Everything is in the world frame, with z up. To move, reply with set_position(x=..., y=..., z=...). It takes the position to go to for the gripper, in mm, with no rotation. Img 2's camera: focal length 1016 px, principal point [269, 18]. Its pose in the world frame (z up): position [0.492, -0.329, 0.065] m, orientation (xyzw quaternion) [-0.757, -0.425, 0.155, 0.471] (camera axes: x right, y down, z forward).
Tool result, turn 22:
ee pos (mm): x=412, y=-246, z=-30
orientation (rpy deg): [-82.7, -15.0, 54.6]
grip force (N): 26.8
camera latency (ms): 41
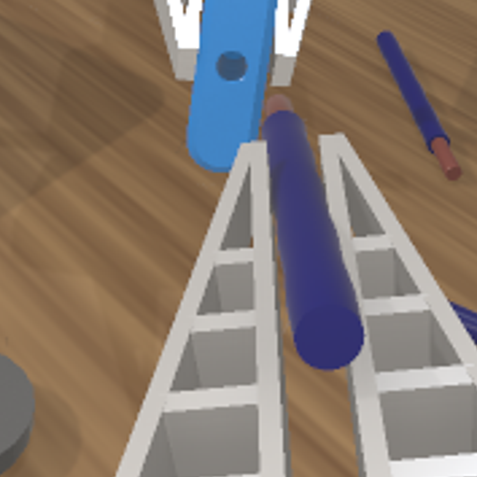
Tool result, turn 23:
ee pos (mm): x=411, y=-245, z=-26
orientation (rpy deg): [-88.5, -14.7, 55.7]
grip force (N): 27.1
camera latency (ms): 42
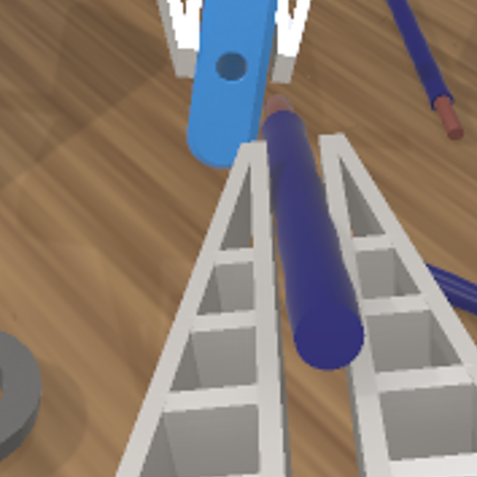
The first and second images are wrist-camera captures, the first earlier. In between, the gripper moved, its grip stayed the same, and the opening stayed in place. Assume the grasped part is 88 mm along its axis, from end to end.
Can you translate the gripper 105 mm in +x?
set_position(x=516, y=-245, z=-26)
